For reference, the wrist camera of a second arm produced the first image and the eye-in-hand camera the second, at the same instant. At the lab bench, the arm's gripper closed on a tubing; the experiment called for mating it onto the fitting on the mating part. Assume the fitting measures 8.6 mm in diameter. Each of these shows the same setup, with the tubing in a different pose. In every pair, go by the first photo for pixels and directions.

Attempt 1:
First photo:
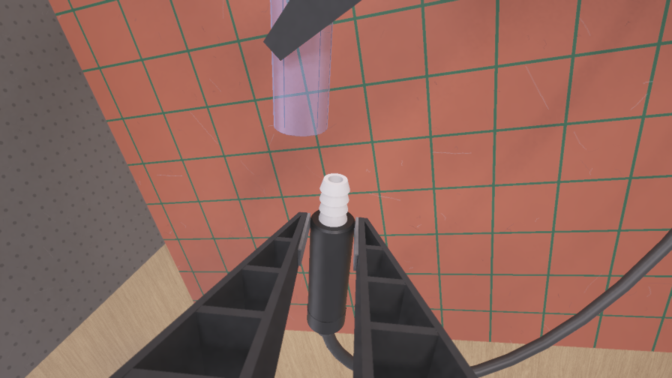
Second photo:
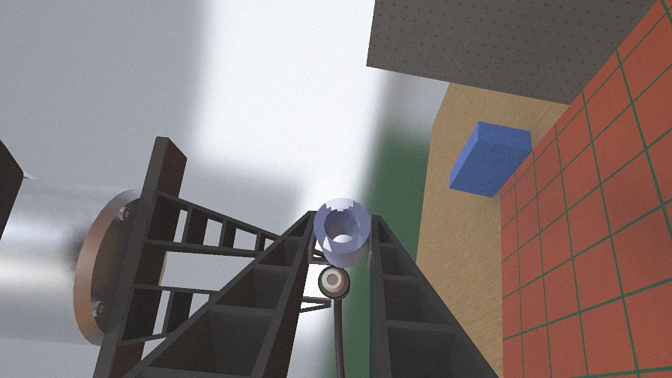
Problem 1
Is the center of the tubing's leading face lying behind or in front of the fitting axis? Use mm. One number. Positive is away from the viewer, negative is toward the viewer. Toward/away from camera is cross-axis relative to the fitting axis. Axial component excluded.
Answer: 5

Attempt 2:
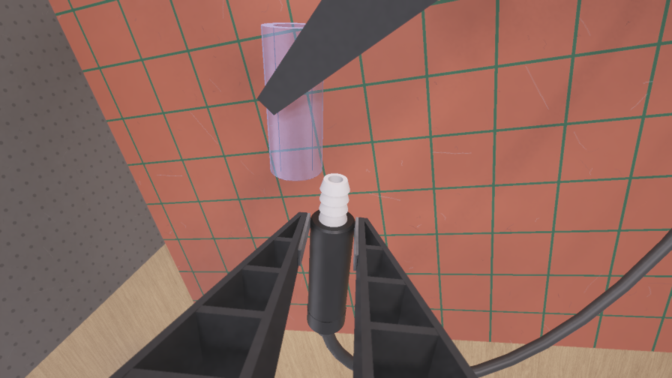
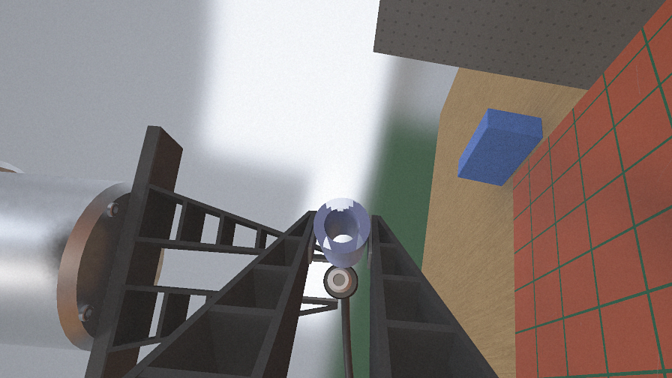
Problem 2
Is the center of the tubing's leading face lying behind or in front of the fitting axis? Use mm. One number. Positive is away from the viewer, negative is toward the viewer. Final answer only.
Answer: 2

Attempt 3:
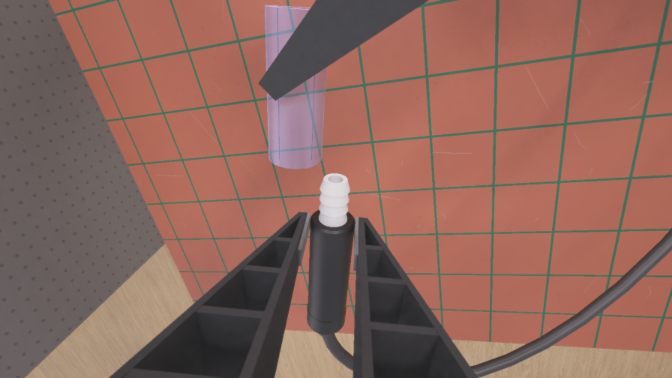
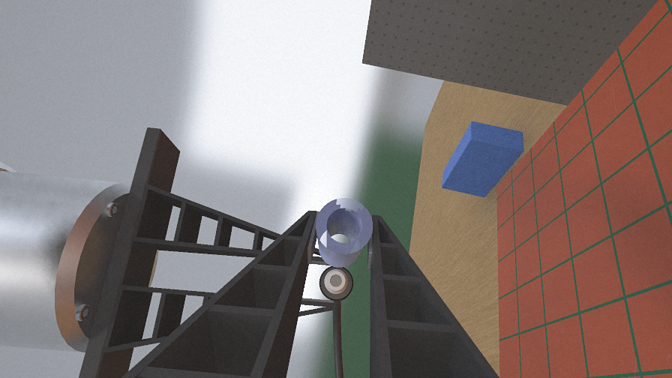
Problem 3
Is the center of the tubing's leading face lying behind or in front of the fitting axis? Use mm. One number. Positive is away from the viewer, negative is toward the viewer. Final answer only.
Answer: 1

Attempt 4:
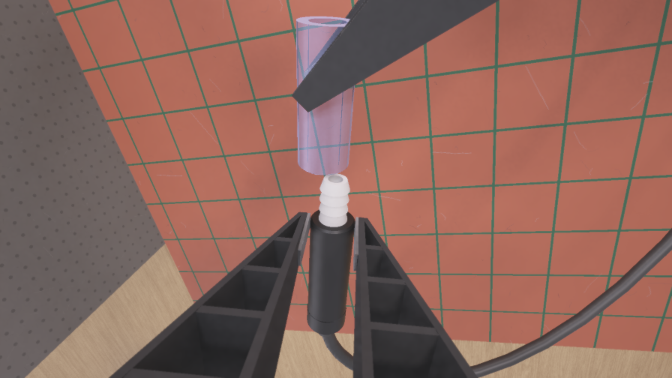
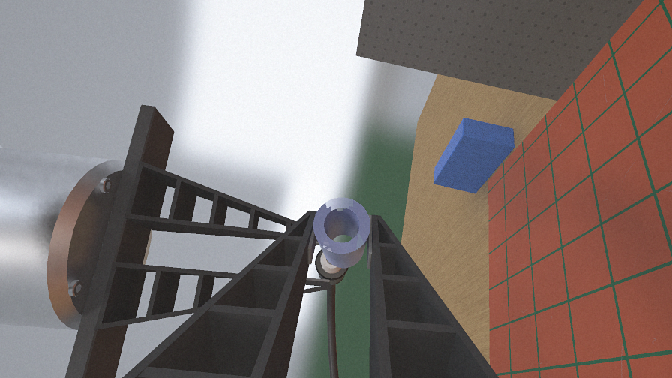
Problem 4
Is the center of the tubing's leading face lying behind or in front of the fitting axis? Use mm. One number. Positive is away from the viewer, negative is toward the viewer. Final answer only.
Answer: 4

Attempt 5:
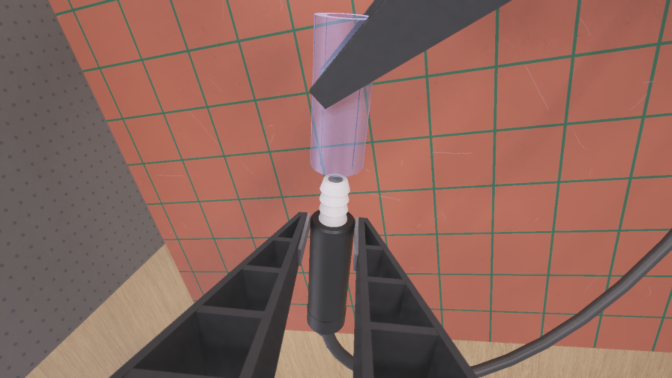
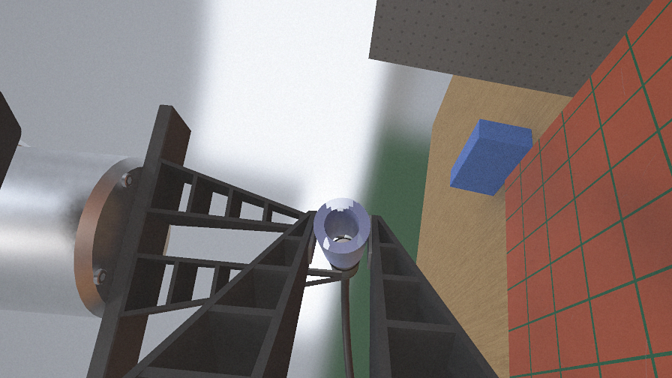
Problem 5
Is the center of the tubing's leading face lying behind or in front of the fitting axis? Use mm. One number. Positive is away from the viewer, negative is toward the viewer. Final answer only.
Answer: 0

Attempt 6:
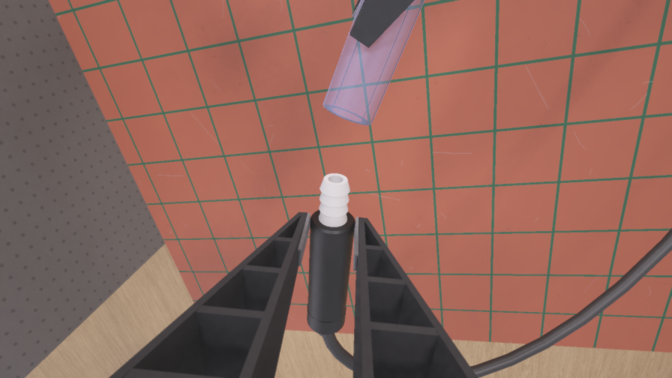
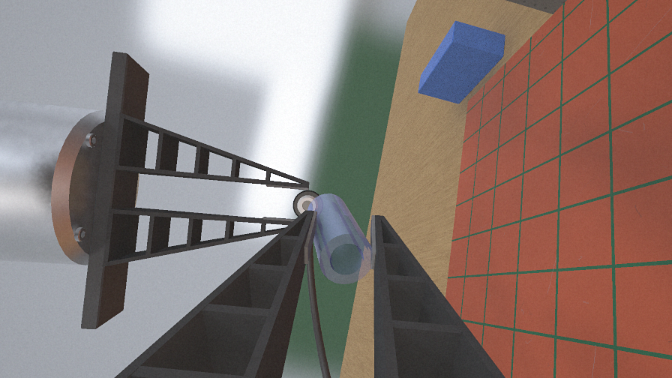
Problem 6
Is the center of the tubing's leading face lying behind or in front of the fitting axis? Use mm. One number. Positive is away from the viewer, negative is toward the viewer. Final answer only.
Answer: 7
